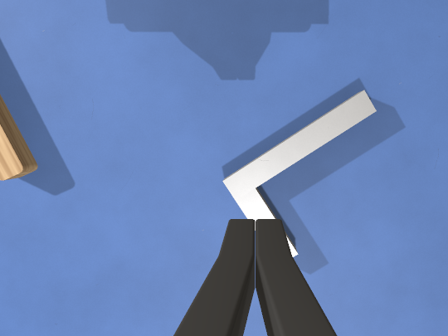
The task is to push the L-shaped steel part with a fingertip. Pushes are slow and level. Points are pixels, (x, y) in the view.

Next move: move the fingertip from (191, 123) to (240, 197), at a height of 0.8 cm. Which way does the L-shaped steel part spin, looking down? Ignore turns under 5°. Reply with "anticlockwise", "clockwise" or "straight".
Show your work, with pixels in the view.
In the view, it goes mostly down.
The center of mass is at (286, 173).
The push's line passes left of the center of mass.
Pushing down, left of the center of mass, turns it counterclockwise.
Answer: anticlockwise
